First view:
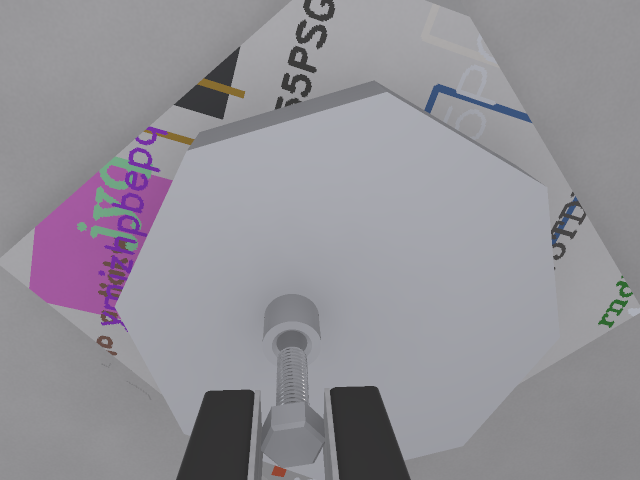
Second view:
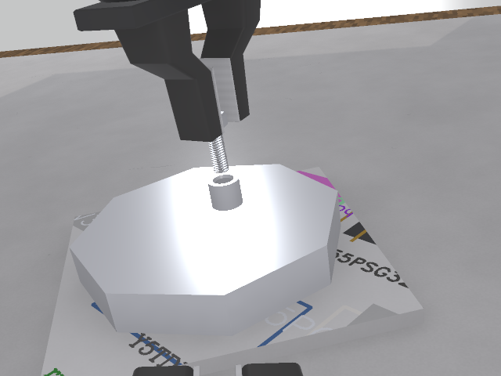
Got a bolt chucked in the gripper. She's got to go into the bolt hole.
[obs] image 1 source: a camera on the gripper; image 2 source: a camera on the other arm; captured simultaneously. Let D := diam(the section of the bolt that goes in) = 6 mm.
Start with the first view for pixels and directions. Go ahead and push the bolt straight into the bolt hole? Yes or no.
Yes. It's lined up and straight, so push it straight in.
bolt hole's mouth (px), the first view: [291, 346]
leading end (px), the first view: [292, 357]
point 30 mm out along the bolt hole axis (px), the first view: [293, 468]
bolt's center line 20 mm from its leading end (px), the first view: [293, 436]
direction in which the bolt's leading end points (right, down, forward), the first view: [-0.06, -0.42, 0.90]
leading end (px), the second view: [221, 170]
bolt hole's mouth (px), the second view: [223, 179]
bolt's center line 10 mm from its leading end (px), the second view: [217, 145]
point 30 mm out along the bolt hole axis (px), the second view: [209, 103]
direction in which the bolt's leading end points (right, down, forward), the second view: [0.14, 0.89, 0.43]
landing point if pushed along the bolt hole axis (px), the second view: [223, 179]
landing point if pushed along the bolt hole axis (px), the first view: [291, 346]
